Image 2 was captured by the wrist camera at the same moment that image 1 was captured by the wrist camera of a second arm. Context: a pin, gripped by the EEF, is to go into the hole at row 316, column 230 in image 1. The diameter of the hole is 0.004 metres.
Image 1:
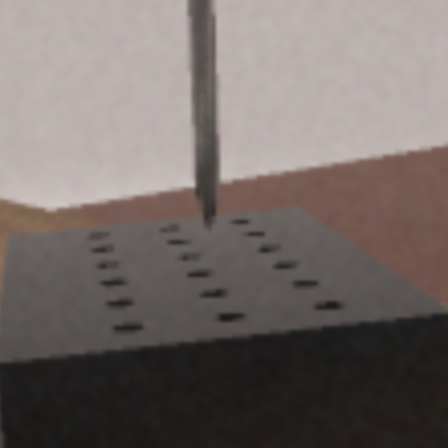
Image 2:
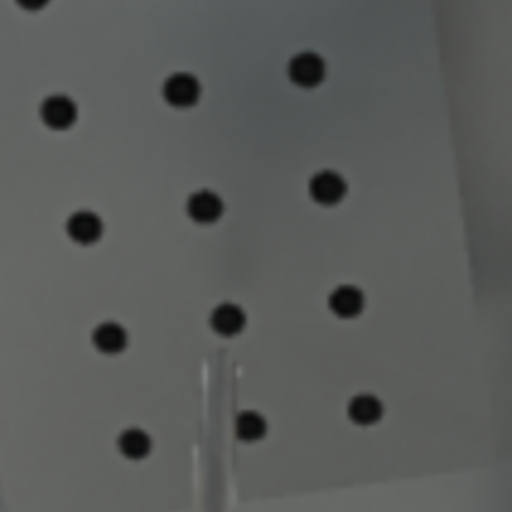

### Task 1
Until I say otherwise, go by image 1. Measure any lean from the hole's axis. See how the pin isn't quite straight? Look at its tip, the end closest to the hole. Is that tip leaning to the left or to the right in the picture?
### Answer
Left
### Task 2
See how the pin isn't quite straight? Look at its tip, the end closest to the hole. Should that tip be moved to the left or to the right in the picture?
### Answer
Right
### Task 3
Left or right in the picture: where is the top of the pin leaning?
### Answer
Right
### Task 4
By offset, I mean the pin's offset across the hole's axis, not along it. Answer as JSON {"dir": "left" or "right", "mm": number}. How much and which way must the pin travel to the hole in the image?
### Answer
{"dir": "right", "mm": 2}
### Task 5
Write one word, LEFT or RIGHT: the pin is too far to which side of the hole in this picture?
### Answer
LEFT
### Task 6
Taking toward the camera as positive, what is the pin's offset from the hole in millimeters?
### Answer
-13 mm
